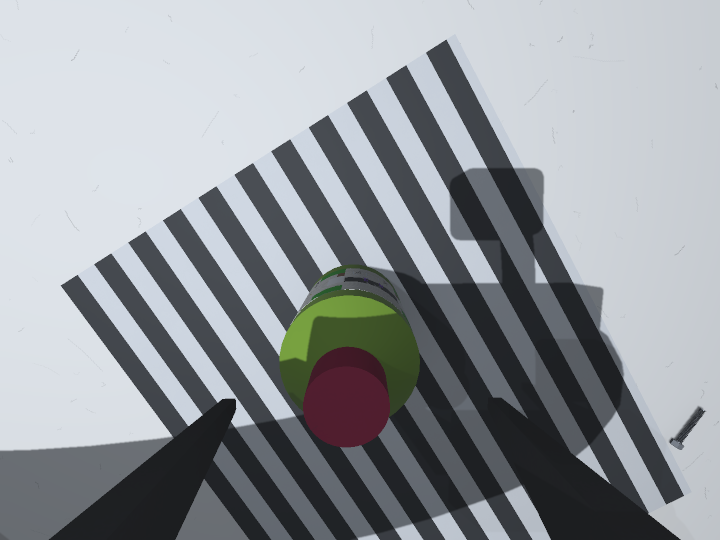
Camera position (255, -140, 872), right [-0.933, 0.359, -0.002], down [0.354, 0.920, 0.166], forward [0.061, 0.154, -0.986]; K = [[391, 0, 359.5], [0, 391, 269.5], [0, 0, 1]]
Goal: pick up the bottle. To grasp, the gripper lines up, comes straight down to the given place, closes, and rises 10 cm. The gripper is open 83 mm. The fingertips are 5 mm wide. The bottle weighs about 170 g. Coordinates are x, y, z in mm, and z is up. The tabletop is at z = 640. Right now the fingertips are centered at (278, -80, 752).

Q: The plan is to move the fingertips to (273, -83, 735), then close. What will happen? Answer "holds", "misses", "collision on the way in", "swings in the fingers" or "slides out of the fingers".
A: holds
